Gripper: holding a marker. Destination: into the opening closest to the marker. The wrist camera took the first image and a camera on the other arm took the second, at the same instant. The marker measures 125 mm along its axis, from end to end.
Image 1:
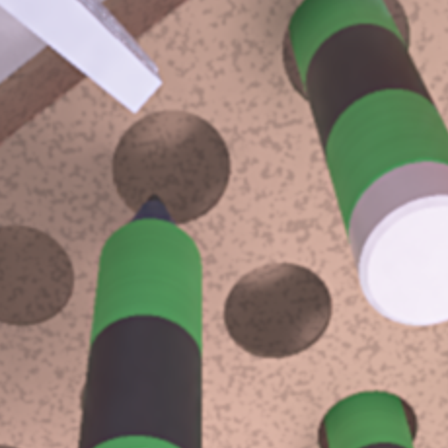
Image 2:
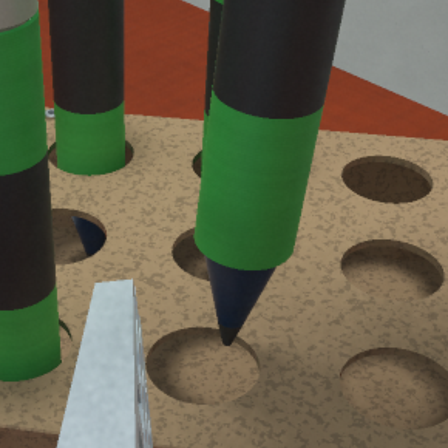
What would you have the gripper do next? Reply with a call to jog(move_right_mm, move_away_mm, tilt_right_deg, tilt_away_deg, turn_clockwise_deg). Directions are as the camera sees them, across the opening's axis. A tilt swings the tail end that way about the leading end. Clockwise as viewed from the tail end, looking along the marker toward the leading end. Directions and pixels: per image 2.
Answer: jog(-4.7, -0.2, -3, -1, 0)
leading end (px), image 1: [154, 197]
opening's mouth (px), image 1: [171, 169]
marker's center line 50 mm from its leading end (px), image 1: [146, 341]
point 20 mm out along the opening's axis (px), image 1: [173, 214]
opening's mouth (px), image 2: [202, 364]
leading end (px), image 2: [226, 343]
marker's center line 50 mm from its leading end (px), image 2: [263, 125]
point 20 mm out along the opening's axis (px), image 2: [207, 289]
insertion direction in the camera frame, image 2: [0.00, 0.76, 0.65]
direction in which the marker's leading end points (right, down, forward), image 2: [-0.06, 0.76, 0.64]
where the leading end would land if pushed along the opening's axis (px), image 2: [225, 365]
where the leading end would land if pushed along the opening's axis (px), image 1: [154, 184]
